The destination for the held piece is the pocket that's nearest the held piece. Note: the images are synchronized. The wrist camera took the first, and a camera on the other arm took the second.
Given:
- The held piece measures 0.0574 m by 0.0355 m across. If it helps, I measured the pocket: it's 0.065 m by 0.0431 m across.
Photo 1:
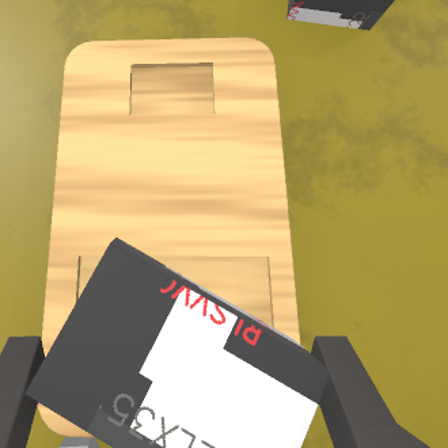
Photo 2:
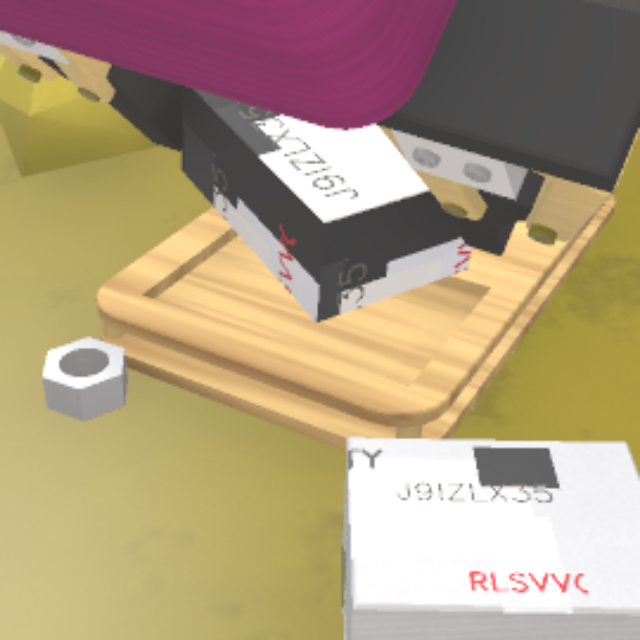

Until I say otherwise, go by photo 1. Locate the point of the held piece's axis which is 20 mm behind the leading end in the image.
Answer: (180, 376)

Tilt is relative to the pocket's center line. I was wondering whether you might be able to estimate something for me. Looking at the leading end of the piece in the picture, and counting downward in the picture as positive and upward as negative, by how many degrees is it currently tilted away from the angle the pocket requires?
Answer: -5°

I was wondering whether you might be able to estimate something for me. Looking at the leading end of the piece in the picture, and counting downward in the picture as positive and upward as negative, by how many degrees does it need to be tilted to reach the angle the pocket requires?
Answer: +5°

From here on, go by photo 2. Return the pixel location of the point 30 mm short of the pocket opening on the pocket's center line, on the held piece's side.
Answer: (321, 167)

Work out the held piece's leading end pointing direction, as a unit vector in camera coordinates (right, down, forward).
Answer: [-0.05, 0.75, 0.66]

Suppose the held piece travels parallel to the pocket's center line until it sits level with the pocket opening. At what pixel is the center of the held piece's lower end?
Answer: (316, 296)

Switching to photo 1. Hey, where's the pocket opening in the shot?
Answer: (173, 325)

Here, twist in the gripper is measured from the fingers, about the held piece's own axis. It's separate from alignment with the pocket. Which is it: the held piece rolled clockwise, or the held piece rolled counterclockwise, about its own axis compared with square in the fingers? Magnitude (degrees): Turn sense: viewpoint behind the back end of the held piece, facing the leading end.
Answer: clockwise, 29°

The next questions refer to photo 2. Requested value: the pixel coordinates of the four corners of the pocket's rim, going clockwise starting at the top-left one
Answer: (141, 294), (247, 216), (491, 287), (408, 386)

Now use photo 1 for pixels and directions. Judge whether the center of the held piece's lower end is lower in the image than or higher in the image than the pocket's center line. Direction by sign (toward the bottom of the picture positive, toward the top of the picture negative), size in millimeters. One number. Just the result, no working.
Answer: +2.2

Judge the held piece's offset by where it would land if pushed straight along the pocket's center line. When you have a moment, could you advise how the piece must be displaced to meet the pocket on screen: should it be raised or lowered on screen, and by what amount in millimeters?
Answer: Raised, 2.2 mm

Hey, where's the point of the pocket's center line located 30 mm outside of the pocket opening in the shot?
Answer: (170, 346)

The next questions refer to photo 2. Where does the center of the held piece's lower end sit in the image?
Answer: (317, 218)

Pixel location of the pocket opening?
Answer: (318, 291)

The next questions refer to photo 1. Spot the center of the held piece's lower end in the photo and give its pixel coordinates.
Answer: (173, 347)

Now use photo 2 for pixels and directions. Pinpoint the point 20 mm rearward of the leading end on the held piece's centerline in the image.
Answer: (323, 135)

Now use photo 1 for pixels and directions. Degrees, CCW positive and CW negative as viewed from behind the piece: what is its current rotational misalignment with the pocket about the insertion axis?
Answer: -29°

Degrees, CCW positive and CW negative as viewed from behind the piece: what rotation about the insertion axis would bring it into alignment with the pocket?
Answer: 29°

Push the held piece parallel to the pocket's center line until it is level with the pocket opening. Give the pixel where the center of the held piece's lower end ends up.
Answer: (175, 333)

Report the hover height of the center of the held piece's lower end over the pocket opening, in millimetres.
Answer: 19.4 mm

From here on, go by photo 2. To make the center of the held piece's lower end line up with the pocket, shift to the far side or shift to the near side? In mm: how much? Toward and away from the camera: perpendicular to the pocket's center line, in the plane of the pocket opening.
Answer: far side, 2.2 mm

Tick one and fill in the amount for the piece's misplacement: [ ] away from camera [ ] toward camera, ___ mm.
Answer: Toward camera, 2.2 mm
